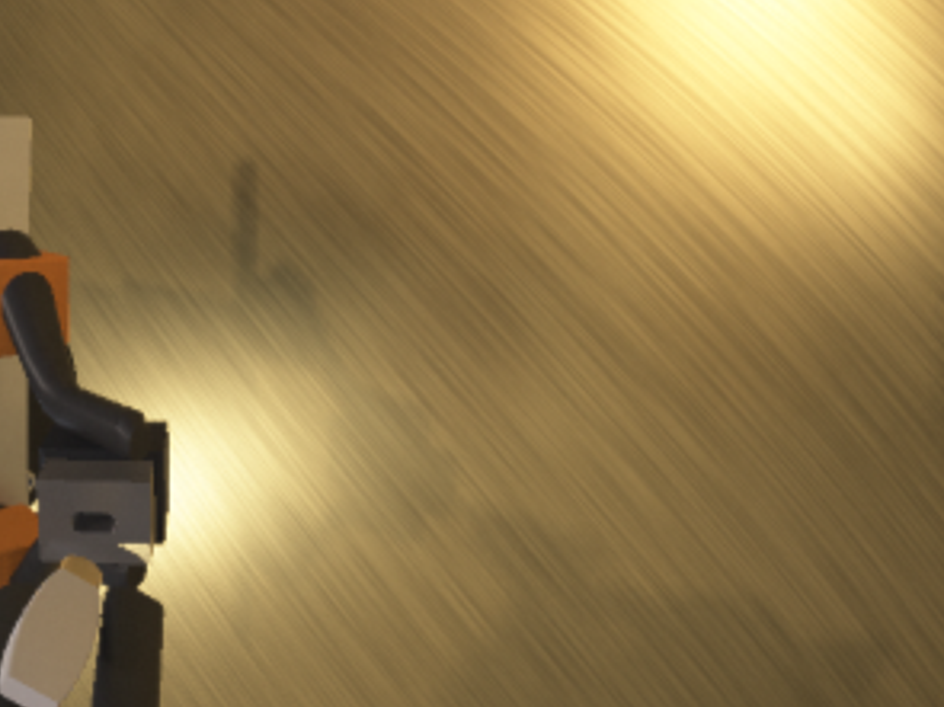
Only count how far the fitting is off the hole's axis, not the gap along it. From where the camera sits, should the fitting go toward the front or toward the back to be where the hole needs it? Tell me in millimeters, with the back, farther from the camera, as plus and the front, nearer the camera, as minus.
-2.0 mm
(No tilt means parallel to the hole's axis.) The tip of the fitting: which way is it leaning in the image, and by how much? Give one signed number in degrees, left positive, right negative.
-2°
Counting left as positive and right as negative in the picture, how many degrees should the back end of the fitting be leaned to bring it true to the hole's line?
-2°
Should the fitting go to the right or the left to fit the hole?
It should go to the left.
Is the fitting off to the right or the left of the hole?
It's off to the right.
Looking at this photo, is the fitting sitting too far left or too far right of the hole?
It's sitting too far right.
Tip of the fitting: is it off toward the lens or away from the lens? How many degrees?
Away from the lens, 5°
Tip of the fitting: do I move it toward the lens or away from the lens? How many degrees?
Toward the lens, 5°
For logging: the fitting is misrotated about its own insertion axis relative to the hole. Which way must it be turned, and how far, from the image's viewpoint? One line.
counterclockwise 30 degrees
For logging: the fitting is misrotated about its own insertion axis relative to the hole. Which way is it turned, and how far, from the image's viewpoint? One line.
clockwise 30 degrees
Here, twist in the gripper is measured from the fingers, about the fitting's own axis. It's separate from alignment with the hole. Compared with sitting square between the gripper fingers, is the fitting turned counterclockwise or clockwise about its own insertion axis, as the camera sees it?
Clockwise
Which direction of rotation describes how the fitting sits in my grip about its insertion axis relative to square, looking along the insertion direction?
Clockwise
